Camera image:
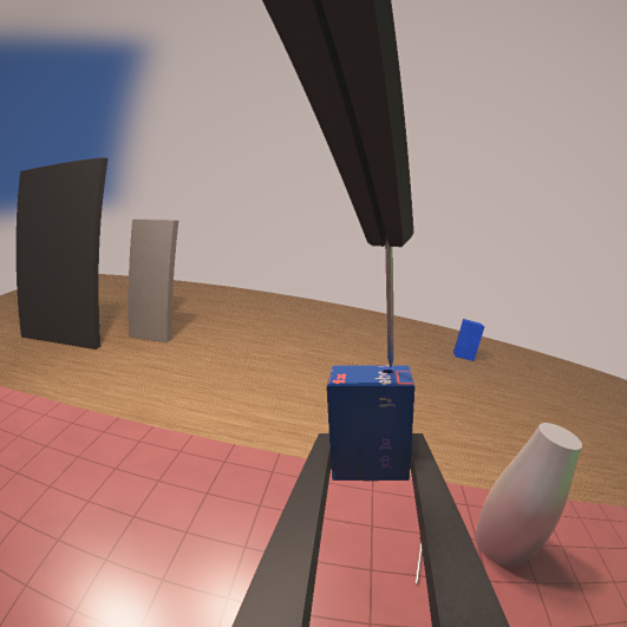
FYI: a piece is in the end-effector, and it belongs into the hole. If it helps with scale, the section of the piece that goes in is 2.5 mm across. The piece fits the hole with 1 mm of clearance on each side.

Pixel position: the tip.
(390, 367)
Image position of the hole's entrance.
(387, 371)
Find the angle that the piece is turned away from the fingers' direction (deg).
22
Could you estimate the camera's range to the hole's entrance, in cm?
14.3 cm
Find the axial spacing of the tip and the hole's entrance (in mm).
1.2
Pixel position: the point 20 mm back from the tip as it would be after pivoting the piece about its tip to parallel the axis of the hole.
(391, 316)
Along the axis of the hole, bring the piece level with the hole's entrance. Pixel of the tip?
(390, 370)
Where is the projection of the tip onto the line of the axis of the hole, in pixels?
(387, 368)
